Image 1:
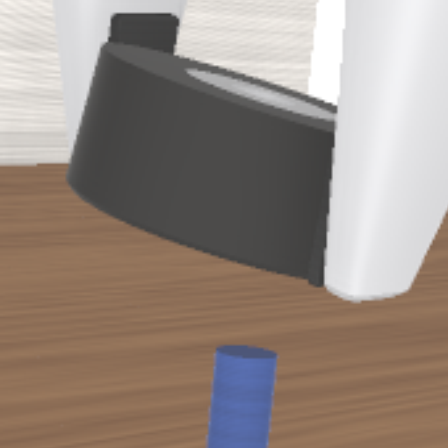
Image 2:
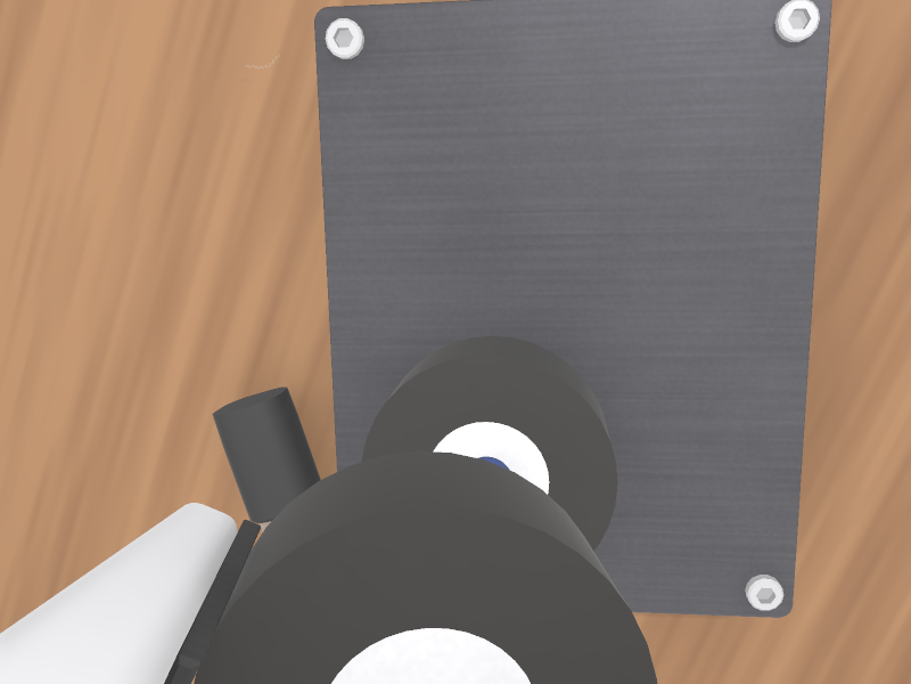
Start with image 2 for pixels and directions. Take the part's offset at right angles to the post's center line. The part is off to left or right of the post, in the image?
Left
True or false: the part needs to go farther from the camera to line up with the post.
False
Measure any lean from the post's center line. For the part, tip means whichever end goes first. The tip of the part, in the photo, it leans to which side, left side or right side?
left
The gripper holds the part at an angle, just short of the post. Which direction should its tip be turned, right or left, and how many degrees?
Right, 10 degrees
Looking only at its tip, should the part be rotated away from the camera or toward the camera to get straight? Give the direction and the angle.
Toward the camera, 5°
